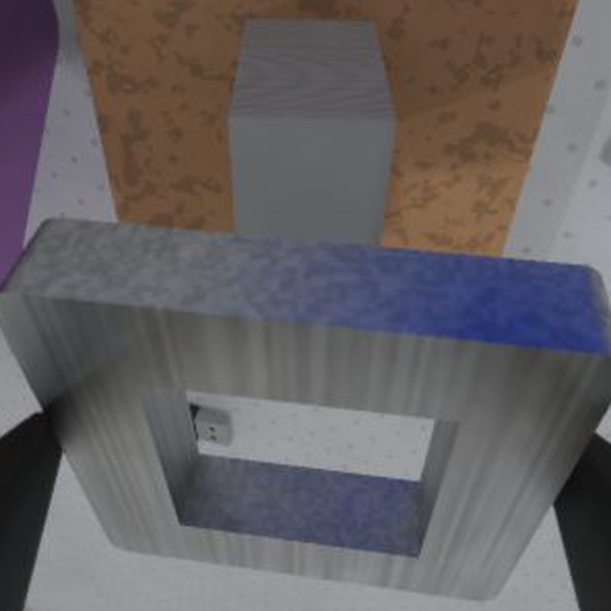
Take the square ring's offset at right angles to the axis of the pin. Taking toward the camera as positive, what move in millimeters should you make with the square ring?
12 mm
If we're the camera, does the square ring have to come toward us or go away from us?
toward us
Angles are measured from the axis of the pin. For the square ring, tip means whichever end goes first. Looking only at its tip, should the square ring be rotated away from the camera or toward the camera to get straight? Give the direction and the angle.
Away from the camera, 3°
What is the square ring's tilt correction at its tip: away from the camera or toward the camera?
The tip needs 3° away from the camera.
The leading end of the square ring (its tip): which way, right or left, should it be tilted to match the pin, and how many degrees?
Left, 8°
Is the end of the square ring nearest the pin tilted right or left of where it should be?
right
